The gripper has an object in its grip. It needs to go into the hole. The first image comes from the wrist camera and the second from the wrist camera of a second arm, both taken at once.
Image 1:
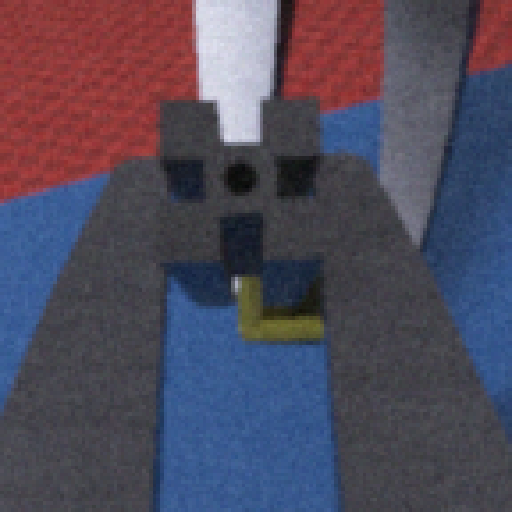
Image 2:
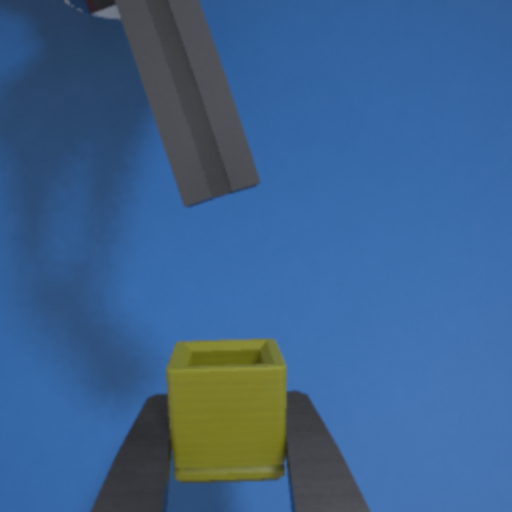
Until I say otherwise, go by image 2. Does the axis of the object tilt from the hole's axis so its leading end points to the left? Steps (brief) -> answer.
Leading end at (222, 195)
30 mm back along its center line: (177, 61)
If it were straight, that would be at (219, 54)
The difference has a component of 42.6 px to the left
At about 5.02 px/mm, that's 42.6 / 5.02 = 8.5 mm
Its tail end leans asin(8.5 / 30) = 16° that way, so its leading end points to the right
Final answer: no
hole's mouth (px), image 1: (300, 274)
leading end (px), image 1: (246, 256)
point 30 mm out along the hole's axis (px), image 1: (252, 257)
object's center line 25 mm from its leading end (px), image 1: (244, 234)
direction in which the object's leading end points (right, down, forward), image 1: [-0.03, 0.17, 0.98]
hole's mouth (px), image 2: (225, 352)
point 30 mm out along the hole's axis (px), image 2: (222, 209)
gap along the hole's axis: 32.7 mm
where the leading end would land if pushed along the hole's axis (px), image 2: (225, 352)
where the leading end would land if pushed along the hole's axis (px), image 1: (300, 274)
